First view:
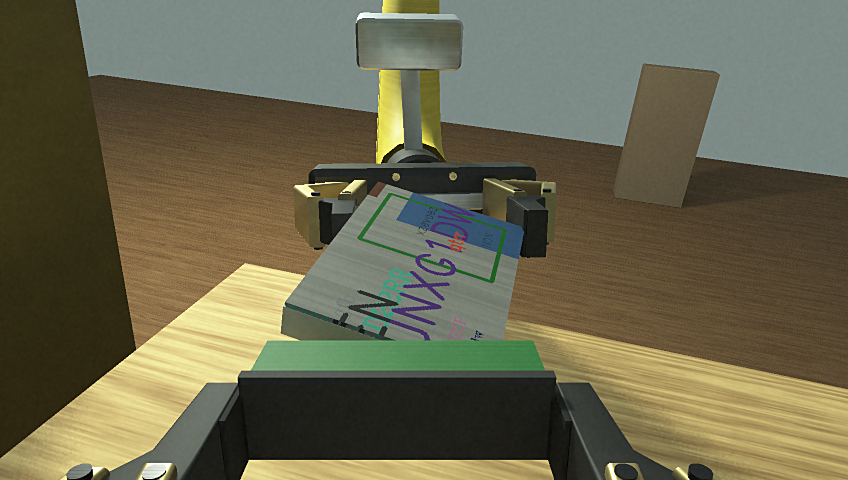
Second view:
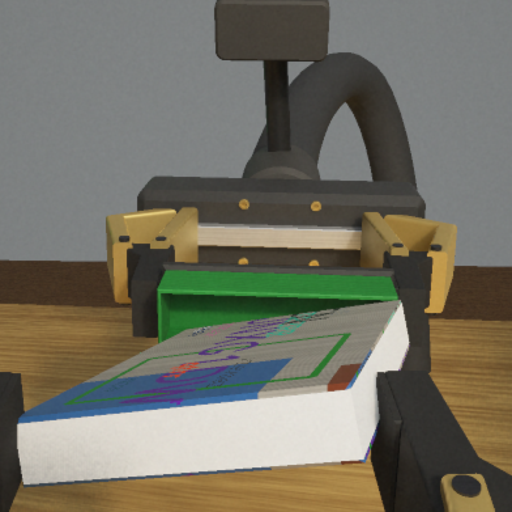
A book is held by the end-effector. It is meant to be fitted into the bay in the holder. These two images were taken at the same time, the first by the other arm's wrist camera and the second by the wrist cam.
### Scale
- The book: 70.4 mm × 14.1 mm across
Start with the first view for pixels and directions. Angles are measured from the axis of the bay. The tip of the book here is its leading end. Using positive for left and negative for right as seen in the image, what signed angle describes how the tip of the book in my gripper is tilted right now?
13°
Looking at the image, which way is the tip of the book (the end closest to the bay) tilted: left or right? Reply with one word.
left
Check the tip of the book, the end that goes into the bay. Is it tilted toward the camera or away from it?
Away from it
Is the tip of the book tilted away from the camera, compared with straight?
Yes
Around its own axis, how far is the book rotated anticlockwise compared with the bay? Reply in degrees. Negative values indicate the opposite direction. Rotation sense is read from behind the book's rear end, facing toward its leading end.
14
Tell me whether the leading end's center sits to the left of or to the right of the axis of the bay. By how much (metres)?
left, 0.006 m
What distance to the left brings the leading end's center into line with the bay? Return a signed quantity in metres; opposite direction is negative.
-0.006
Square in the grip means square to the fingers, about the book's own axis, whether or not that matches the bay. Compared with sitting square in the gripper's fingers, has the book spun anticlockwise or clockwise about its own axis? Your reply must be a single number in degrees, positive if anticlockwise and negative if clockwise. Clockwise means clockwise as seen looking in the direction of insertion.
11
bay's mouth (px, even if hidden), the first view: [400, 373]
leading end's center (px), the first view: [383, 355]
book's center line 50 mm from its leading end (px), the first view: [422, 269]
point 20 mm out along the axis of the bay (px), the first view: [402, 341]
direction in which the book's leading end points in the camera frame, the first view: [-0.25, 0.49, -0.84]
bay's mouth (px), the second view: [275, 325]
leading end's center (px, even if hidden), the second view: [293, 336]
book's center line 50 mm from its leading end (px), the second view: [246, 377]
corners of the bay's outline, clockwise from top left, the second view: [160, 293], [394, 300], [390, 356], [161, 348]
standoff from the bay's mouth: 0.009 m
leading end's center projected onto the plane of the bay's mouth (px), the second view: [293, 324]
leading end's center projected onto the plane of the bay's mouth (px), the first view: [381, 371]
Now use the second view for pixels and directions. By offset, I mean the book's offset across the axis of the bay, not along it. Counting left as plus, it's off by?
-6 mm
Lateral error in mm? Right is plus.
6 mm
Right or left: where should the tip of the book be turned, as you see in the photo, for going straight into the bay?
left
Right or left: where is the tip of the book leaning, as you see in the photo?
right
